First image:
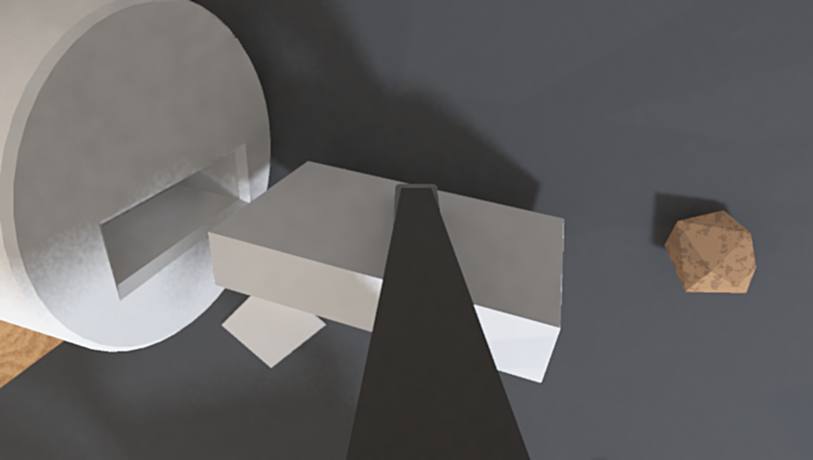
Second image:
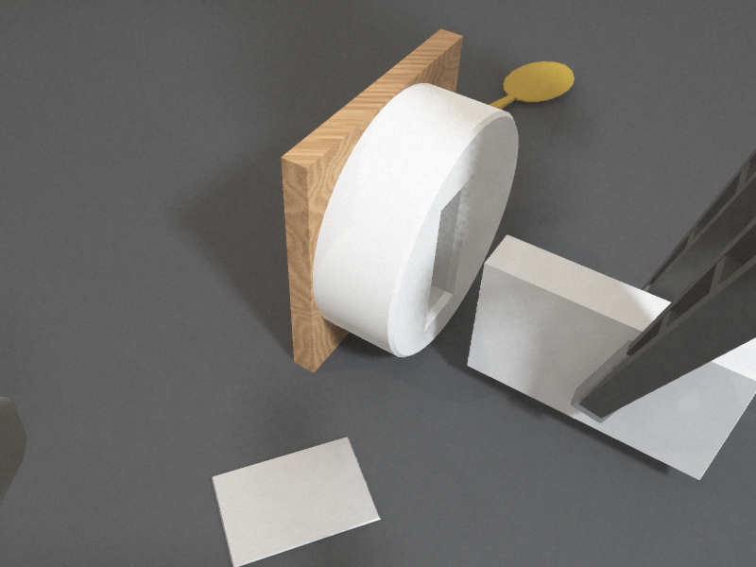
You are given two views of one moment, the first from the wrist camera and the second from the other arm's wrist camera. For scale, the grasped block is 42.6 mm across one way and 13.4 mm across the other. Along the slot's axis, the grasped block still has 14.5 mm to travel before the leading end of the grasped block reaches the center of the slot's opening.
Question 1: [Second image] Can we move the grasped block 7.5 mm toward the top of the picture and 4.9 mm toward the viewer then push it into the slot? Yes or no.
Yes. It's already straight, so go ahead.
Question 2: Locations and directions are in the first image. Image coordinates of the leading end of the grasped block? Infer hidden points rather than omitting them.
(266, 215)
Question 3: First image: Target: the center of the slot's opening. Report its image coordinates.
(191, 210)
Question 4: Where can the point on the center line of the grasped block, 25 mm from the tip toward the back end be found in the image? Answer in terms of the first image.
(360, 239)
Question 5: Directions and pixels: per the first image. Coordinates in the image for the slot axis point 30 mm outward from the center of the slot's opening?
(308, 238)
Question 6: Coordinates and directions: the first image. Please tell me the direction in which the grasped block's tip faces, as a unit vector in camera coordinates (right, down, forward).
[-0.95, -0.23, 0.21]
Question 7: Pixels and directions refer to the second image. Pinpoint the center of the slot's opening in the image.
(447, 257)
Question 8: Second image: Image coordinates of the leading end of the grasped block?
(485, 303)
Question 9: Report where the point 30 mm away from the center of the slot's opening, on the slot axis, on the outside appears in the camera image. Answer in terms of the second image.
(544, 300)
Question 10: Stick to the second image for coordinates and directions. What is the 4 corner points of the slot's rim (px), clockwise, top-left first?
(469, 184), (451, 293), (428, 322), (443, 212)
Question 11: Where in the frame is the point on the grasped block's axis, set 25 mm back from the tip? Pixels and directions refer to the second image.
(567, 340)
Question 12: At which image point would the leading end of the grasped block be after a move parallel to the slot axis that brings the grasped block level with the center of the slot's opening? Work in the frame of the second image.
(441, 282)
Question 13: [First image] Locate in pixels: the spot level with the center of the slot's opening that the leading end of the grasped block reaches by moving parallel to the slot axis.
(215, 203)
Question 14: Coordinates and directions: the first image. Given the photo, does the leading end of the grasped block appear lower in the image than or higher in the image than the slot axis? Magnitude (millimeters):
higher, 3.2 mm
